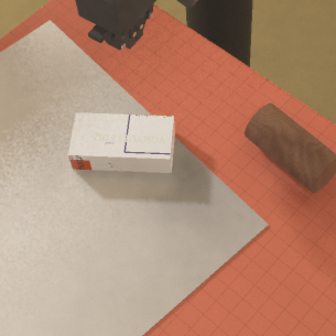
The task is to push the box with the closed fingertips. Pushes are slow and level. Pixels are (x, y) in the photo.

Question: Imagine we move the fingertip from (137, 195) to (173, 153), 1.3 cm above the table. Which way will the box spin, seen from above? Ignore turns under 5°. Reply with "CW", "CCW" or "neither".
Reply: CCW
